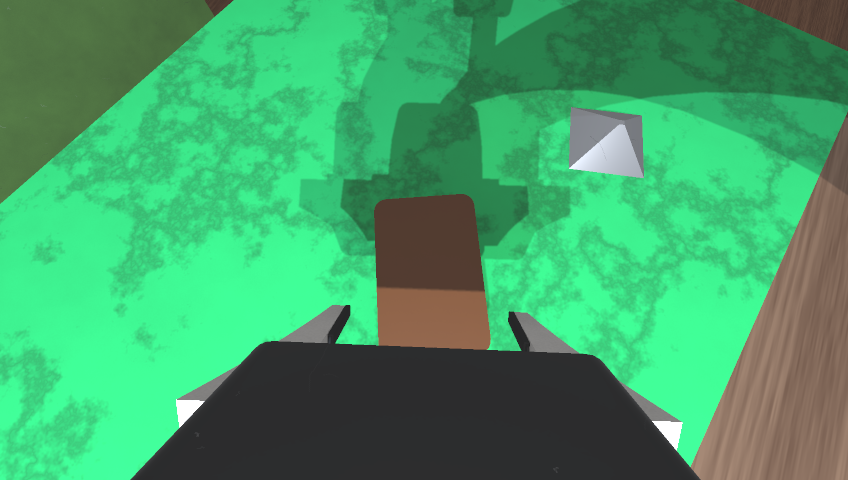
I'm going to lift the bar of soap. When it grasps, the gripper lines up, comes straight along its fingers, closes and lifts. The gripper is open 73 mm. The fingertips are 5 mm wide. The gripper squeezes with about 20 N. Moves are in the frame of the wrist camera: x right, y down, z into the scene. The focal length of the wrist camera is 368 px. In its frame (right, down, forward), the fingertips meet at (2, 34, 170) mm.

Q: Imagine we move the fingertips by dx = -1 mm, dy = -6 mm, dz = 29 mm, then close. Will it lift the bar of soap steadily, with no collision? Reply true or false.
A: false

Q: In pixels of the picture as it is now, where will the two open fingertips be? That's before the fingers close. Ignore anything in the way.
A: (360, 288) and (494, 293)

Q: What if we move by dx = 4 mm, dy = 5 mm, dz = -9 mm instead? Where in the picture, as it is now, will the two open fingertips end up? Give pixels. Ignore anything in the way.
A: (356, 325) and (522, 332)

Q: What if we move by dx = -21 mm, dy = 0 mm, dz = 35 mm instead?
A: (326, 297) and (456, 302)

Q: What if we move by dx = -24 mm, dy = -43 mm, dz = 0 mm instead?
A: (299, 218) and (456, 223)

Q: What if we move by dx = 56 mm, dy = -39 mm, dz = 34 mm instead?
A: (463, 228) and (595, 232)

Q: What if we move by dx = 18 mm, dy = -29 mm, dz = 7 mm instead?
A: (390, 247) and (542, 253)

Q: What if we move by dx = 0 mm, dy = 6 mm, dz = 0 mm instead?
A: (350, 323) and (508, 330)

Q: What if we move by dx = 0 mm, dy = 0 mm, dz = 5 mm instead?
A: (352, 308) and (505, 313)
